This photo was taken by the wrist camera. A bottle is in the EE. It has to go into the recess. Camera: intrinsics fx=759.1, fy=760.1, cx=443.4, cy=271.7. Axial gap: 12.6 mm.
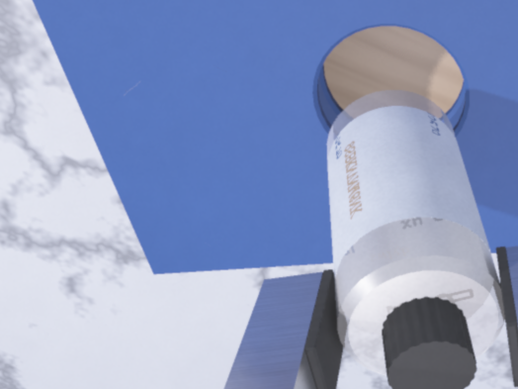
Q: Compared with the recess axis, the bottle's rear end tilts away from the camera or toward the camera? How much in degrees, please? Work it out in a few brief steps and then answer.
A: Leading end at [390, 144]
50 mm back along its center line: [412, 263]
If it were straight, that would be at [379, 266]
The difference has a component of 4.4 px toward the camera
At about 3.45 px/mm, that's 4.4 / 3.45 = 1.3 mm
Its rear end leans asin(1.3 / 50) = 1° that way, so its leading end points away from the camera
So: toward, 1 deg
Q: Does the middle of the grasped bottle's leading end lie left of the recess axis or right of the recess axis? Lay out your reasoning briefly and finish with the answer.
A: Leading end at [390, 144], recess at [391, 99]
Gap along the axis ≈ 12.6 mm
Pushed straight in, it lands at [393, 120]
Its miss has a component of 3.8 px right
Scale that way ≈ 3.61 px/mm
Offset = 3.8 / 3.61 = 1.1 mm
So: right
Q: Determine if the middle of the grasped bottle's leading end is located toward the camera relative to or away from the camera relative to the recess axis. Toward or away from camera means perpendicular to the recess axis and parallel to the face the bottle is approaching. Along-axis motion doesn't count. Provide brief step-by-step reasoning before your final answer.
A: Leading end at [390, 144], recess at [391, 99]
Gap along the axis ≈ 12.6 mm
Pushed straight in, it lands at [393, 120]
Its miss has a component of 20.7 px away from the camera
Scale that way ≈ 3.2 px/mm
Offset = 20.7 / 3.2 = 6.5 mm
So: away
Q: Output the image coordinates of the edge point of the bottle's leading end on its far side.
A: [386, 191]
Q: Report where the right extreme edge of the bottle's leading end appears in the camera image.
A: [445, 146]
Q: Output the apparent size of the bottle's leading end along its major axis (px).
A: 112 px
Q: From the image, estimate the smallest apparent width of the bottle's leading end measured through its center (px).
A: 97 px
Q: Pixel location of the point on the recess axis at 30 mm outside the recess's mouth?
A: [385, 159]
